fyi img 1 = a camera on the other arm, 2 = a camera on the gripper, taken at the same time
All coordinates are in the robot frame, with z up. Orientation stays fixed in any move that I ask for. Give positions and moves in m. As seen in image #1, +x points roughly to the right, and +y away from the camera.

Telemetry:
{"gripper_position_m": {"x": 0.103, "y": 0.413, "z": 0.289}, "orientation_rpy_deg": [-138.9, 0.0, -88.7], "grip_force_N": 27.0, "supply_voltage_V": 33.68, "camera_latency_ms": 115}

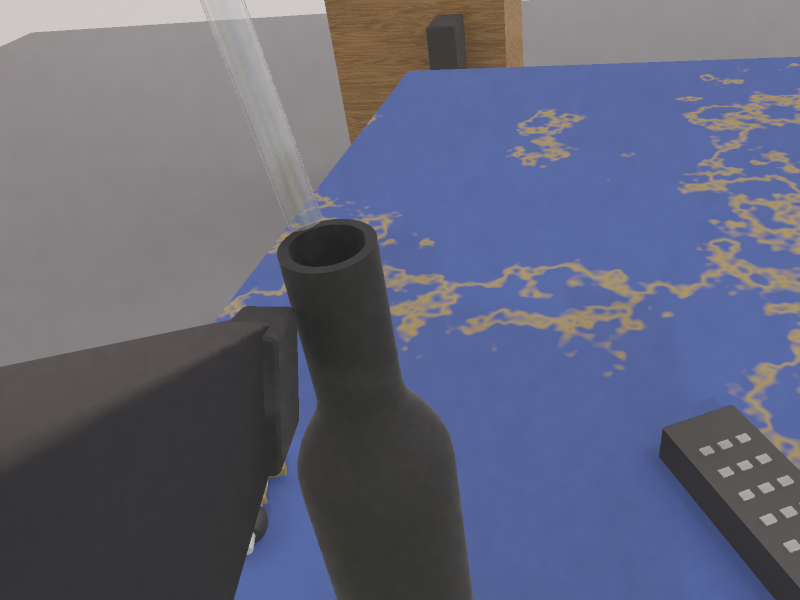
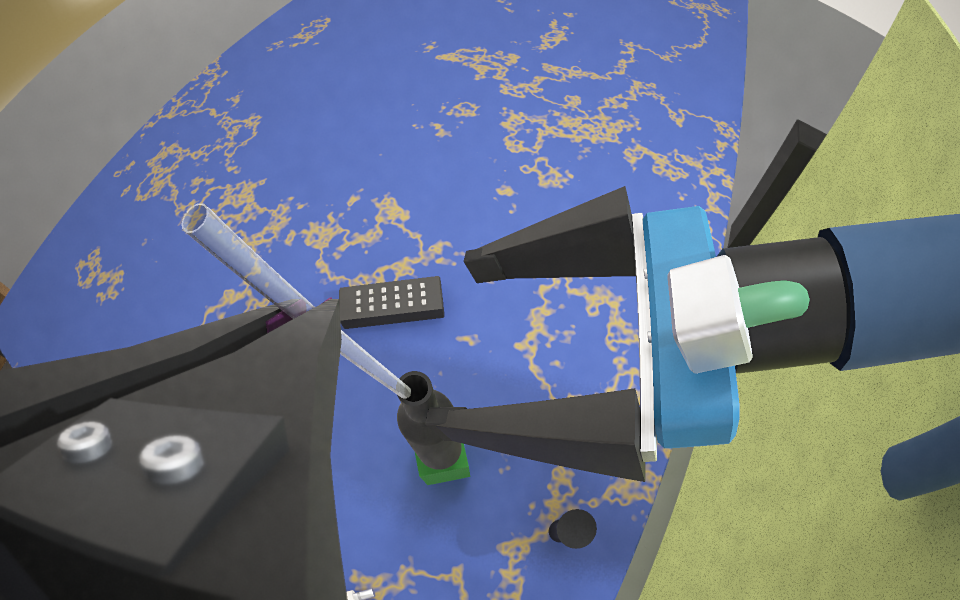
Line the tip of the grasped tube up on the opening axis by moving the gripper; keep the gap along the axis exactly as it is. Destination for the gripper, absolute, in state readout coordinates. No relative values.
{"x": 0.106, "y": 0.410, "z": 0.289}
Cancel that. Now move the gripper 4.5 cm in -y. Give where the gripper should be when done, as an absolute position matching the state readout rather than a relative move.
{"x": 0.103, "y": 0.368, "z": 0.289}
